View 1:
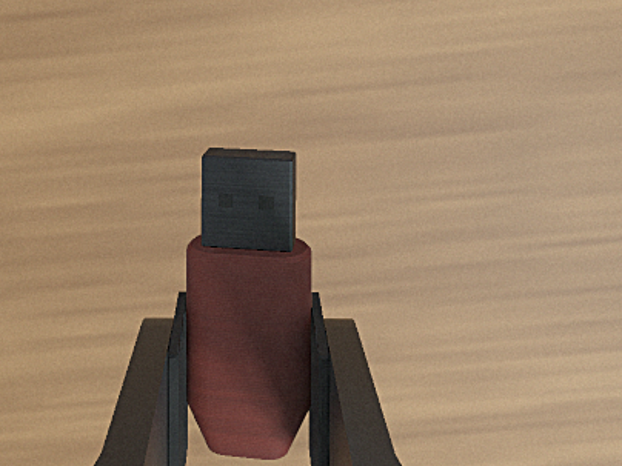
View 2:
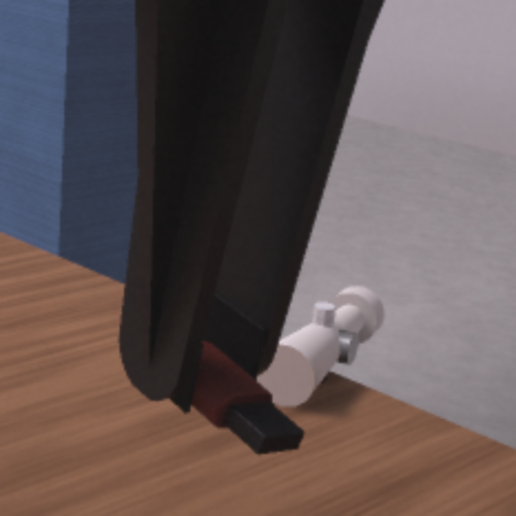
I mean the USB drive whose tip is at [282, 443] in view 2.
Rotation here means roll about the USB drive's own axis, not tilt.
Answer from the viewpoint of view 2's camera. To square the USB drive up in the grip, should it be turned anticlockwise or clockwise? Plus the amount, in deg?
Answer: Anticlockwise, 9°
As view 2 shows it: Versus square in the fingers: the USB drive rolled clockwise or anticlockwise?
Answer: Clockwise
